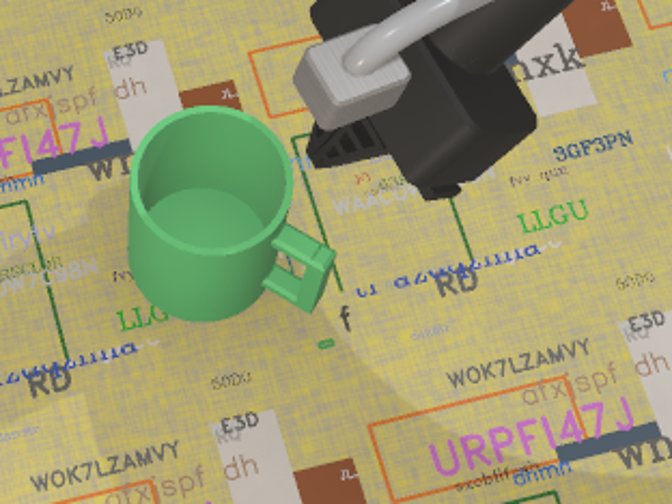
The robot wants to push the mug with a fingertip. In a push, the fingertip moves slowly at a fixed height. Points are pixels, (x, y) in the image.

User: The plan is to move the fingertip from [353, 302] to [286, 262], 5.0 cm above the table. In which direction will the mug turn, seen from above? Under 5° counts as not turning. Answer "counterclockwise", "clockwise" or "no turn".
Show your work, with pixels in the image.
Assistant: In the image, it goes mostly left.
The center of mass is at [216, 229]. Projected to the push's height, it's at [217, 221].
The push's line passes through the center of mass.
Pushing left, through the center of mass, slides it with almost no turn.
Answer: no turn
